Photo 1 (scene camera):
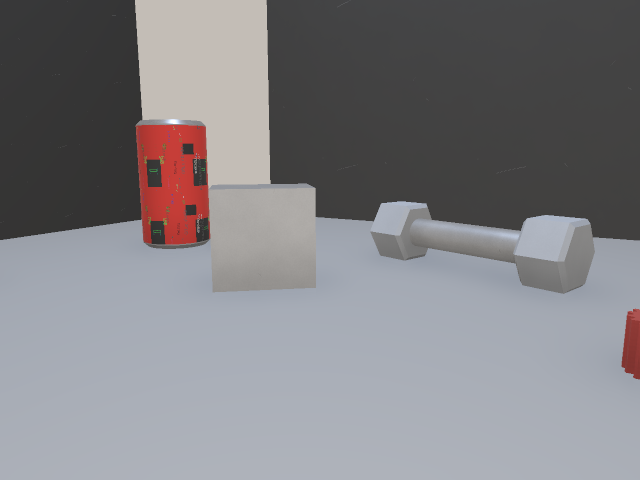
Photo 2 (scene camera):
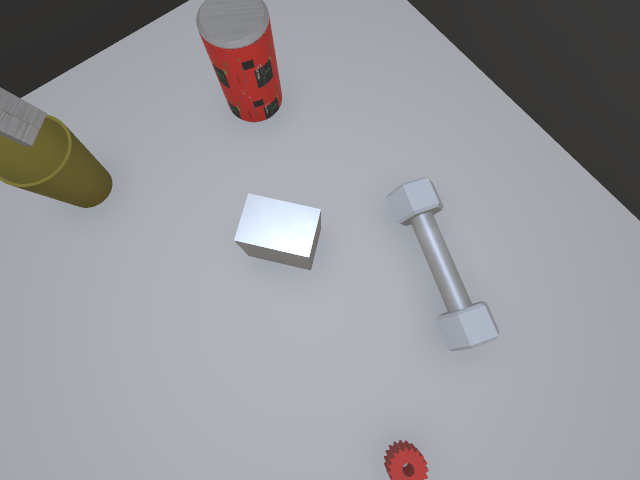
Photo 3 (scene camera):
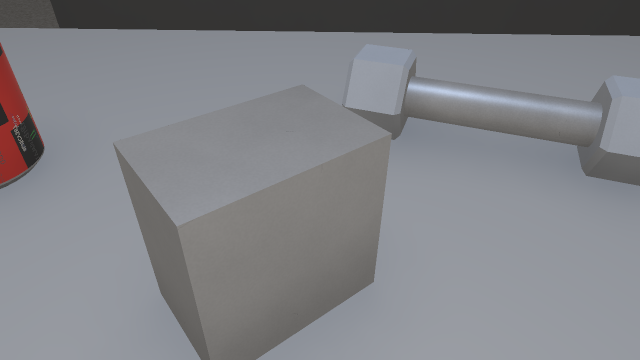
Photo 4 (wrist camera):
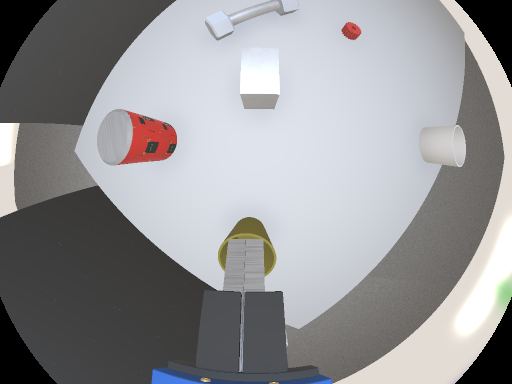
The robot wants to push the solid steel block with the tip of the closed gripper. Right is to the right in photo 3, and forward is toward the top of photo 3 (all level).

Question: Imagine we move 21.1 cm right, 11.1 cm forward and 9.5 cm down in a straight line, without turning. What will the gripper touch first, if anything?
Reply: The solid steel block
